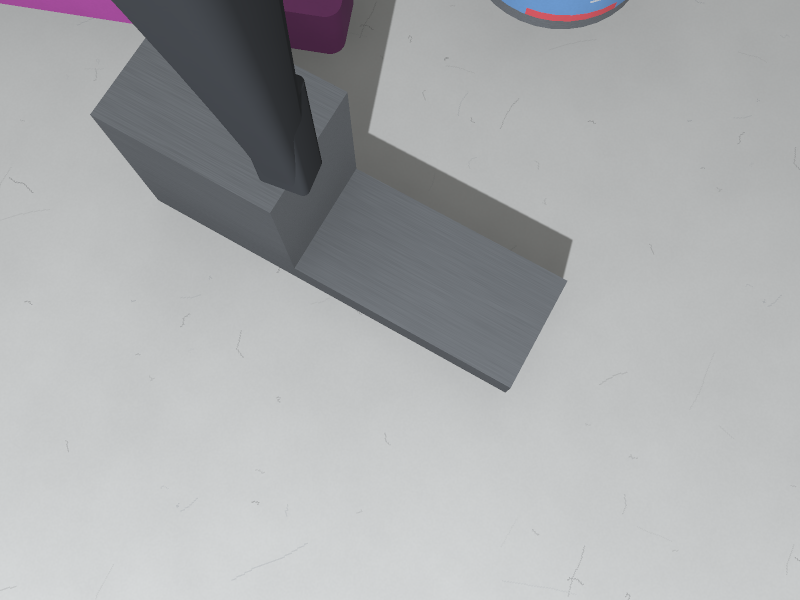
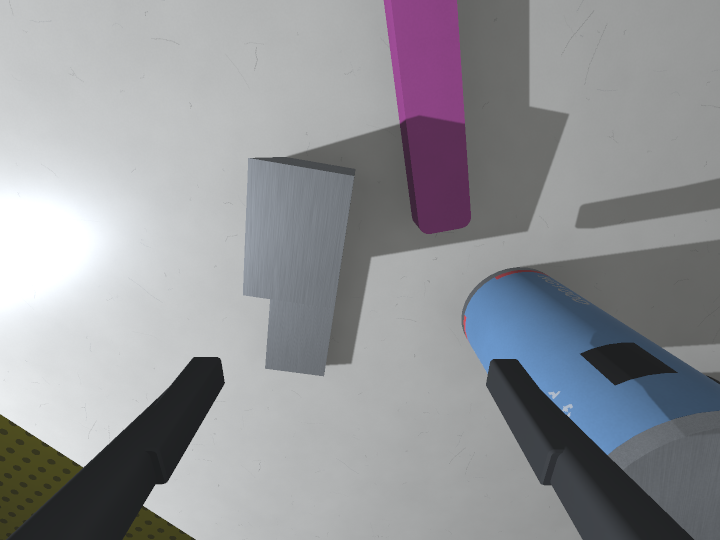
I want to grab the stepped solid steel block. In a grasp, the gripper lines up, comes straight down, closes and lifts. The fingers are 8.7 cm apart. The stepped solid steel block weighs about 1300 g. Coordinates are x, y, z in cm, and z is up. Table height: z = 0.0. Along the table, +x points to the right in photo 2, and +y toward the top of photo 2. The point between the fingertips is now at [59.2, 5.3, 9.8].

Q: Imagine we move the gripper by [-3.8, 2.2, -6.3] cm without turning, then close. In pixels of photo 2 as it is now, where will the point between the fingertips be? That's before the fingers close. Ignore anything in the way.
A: [280, 251]

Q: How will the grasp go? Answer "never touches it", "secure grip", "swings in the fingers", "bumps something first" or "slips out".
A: secure grip

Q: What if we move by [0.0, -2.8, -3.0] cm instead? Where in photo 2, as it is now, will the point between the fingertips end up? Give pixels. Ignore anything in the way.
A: [356, 380]

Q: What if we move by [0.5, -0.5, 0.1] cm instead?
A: [372, 385]
